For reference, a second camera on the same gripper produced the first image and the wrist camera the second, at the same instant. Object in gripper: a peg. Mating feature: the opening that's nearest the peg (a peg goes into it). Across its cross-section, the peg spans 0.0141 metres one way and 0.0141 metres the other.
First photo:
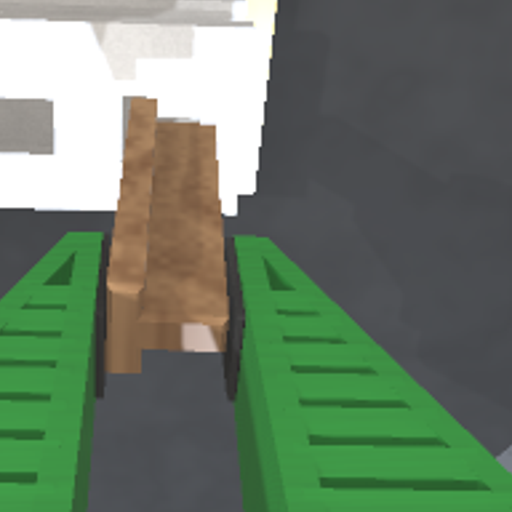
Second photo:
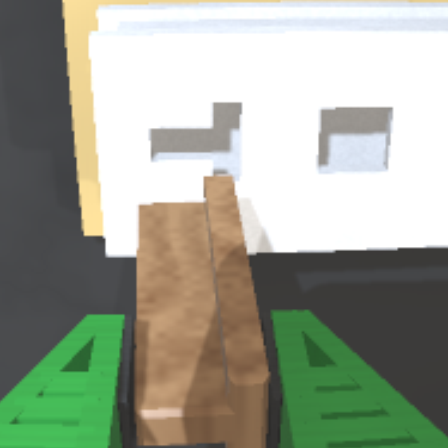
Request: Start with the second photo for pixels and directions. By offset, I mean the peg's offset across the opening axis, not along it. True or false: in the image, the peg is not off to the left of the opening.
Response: False
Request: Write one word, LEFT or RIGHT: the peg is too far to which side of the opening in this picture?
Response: LEFT
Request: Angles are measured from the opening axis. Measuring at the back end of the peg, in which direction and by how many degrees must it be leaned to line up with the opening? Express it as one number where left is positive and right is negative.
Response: +2°
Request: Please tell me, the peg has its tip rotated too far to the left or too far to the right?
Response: Too far to the left.
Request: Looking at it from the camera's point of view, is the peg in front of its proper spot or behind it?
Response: behind
